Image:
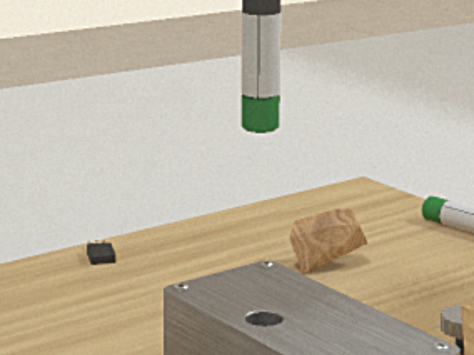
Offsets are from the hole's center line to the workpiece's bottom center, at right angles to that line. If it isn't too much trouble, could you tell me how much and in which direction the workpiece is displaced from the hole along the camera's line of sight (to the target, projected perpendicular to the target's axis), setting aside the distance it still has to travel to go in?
3.5 mm toward the camera
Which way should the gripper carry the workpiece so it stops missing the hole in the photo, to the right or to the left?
It should carry it to the right.
